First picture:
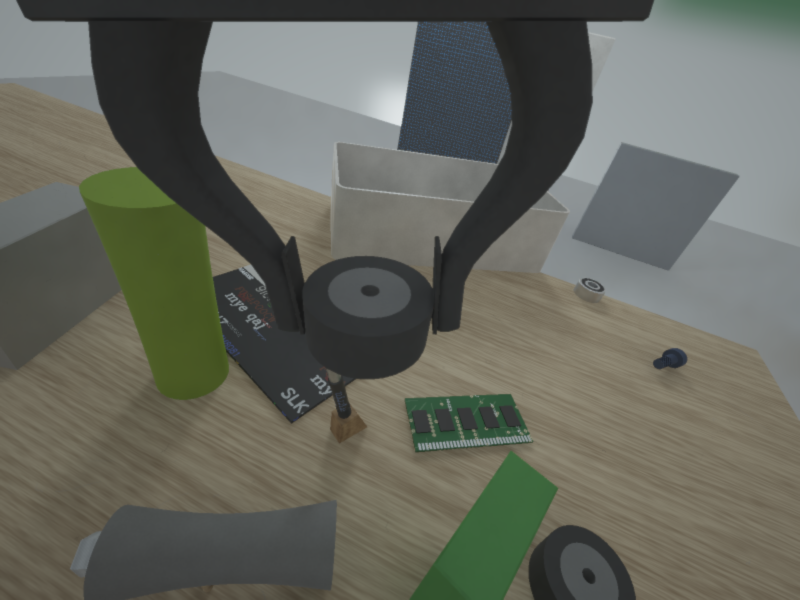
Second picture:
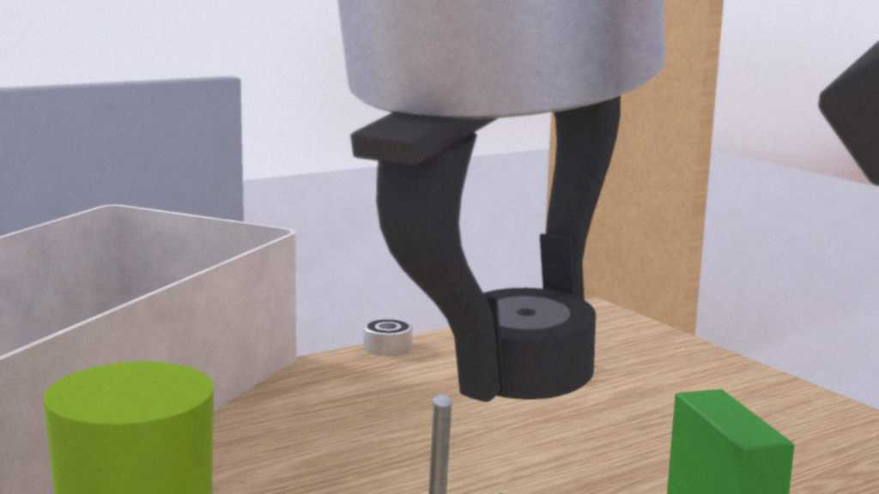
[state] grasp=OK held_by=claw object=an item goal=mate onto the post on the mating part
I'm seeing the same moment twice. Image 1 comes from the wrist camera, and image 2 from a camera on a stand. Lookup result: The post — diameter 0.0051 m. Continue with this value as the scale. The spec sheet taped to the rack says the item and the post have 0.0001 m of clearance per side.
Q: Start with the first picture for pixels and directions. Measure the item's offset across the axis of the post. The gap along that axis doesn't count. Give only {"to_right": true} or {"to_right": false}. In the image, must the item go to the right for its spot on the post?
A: {"to_right": false}
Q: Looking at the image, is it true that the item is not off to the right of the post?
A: No
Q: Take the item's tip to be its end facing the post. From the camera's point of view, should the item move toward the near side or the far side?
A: Toward the far side.
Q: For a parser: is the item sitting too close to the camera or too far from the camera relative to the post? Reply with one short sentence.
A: It is too close to the camera.
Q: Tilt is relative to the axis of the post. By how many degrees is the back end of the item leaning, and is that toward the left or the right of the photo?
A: 8°, toward the right.
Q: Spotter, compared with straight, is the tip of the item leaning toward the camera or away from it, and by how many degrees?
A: Toward the camera, 6°
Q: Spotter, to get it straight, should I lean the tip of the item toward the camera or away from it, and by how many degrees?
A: Away from the camera, 6°
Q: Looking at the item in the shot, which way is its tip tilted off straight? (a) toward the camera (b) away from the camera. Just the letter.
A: a
